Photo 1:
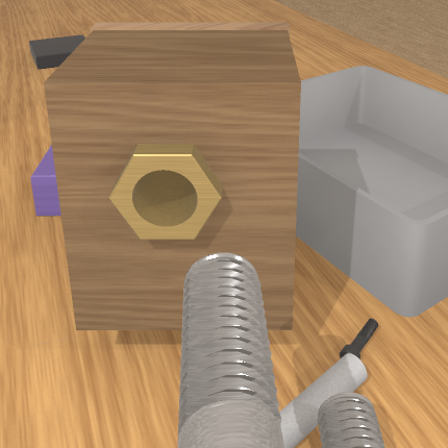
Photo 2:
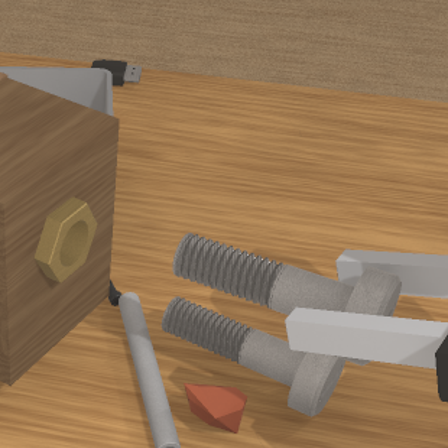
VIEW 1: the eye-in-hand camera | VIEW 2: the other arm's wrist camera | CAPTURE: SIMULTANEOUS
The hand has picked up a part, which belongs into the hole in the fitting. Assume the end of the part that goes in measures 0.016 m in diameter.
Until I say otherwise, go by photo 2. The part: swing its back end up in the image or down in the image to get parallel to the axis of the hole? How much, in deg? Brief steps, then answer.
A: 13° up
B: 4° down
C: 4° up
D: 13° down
Tip at (182, 253)
50 mm back along its center line: (320, 301)
If it were straight, that would be at (315, 310)
The difference has a component of 10.7 px up in the image
At about 3.15 px/mm, that's 10.7 / 3.15 = 3.4 mm
Its back end leans asin(3.4 / 50) = 4° that way, so its tip points down in the image
Answer: B

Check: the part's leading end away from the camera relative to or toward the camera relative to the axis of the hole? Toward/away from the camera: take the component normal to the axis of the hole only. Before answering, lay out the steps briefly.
Photo 2: tip at (182, 253), hole at (74, 243)
Photo 1: tip at (221, 282), hole at (164, 198)
Let g be the gap along the axis, d the offset away from photo 2's camera, and s the offset downward in photo 2
s ≈ -11.4 mm
In photo 2 it looks 35.4 mm out along the axis: 0.89 g + 0.45 d + 0.01 s = 35.4
In photo 1 it looks 15.4 mm across the axis (right is positive): 0.9 d - 0.44 s = 15.4
Solving: g = 34.1 mm, d = 11.5 mm
Answer: Away

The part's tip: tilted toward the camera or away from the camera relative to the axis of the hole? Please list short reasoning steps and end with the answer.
If it were straight, the part would be seen about 69° from end-on
It's seen about 72° from end-on
Its back end leans 72 - 69 = 3° away from the camera, so its tip points toward the camera
Answer: Toward
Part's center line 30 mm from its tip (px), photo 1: (228, 407)
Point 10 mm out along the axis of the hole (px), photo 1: (159, 220)
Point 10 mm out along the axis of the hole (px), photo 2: (97, 254)
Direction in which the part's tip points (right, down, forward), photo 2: [-0.85, -0.36, 0.38]
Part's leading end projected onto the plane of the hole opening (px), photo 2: (100, 219)
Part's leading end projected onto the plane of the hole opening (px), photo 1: (226, 195)

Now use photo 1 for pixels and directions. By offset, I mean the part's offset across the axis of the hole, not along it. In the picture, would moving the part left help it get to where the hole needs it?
Yes

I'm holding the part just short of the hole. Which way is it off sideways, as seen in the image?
Right.
